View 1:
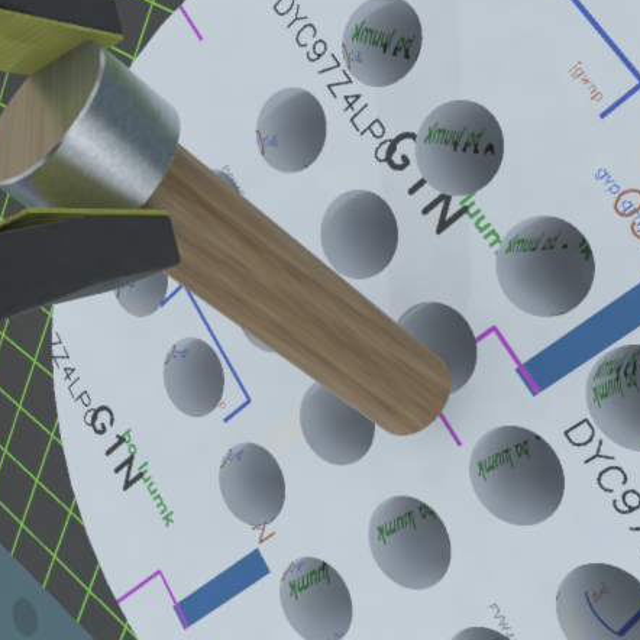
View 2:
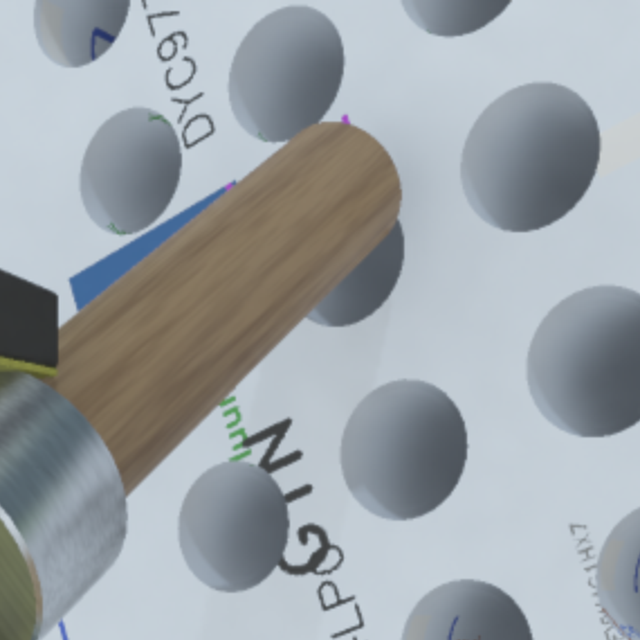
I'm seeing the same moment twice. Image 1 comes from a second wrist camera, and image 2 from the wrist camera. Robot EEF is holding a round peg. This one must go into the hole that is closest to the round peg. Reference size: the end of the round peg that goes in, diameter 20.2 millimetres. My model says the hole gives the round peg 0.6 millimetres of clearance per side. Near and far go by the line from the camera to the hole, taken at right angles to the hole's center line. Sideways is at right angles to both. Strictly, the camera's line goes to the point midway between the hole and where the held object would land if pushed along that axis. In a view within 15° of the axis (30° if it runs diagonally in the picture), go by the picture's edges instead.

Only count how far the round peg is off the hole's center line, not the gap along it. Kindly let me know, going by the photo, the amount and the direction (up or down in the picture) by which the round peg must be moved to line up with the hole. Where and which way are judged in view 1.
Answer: Up, 9.1 mm
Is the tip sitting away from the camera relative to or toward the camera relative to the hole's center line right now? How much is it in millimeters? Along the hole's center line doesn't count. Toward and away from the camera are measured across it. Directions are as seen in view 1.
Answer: Away, 3.9 mm
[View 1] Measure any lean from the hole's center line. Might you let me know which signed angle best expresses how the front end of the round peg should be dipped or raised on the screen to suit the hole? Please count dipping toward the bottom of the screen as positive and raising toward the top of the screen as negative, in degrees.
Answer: -34°
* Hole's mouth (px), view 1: (433, 348)
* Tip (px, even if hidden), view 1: (415, 396)
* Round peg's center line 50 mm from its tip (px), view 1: (273, 287)
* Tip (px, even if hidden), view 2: (342, 184)
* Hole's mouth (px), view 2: (342, 257)
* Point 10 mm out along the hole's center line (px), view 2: (310, 244)
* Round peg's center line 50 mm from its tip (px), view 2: (190, 322)
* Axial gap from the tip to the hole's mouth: 7.1 mm
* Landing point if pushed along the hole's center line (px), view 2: (364, 195)
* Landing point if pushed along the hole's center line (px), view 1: (429, 391)
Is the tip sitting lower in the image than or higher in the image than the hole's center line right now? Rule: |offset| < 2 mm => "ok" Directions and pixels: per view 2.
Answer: Higher
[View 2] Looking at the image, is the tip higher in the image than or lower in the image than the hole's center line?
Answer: Higher
